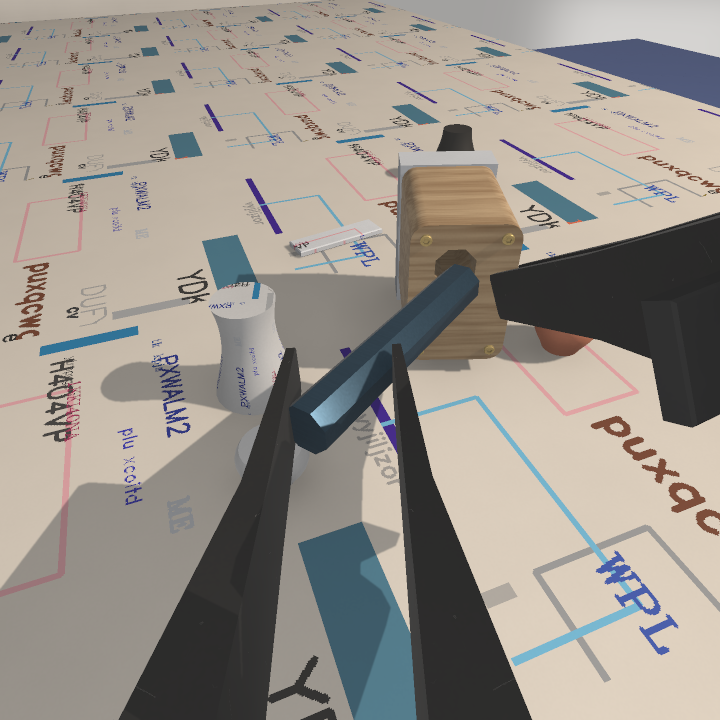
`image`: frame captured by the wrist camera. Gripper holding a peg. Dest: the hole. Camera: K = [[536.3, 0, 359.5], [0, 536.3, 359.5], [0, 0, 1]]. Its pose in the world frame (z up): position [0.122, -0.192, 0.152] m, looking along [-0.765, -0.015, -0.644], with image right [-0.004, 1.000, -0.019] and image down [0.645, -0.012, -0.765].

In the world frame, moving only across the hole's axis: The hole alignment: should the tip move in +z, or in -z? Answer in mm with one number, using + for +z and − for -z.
-1
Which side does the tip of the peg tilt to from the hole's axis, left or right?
right
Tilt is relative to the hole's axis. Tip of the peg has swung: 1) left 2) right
2
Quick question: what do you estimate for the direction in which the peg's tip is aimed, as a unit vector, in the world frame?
[-0.83, 0.56, -0.04]
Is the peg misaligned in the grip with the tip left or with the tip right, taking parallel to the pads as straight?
right
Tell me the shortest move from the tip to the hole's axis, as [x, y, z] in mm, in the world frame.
[0.0, -0.2, -0.8]
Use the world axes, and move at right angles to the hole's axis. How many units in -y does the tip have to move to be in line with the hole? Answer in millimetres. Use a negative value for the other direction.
0
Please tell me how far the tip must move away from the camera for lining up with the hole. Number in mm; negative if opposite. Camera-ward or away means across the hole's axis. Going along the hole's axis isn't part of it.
1
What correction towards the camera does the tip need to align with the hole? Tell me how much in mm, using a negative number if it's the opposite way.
-1
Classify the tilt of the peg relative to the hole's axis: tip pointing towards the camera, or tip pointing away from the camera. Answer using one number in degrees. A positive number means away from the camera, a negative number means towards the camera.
14
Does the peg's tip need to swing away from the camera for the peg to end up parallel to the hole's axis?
no
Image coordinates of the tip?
[460, 283]
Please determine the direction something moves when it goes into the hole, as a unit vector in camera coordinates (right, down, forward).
[0.00, -0.64, 0.76]
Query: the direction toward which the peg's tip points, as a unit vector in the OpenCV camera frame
[0.56, -0.51, 0.65]
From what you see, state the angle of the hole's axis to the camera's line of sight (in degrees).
32°
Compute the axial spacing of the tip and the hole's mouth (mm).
12 mm
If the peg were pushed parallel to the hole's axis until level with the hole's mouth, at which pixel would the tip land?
[456, 265]
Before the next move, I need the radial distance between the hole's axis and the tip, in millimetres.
1 mm
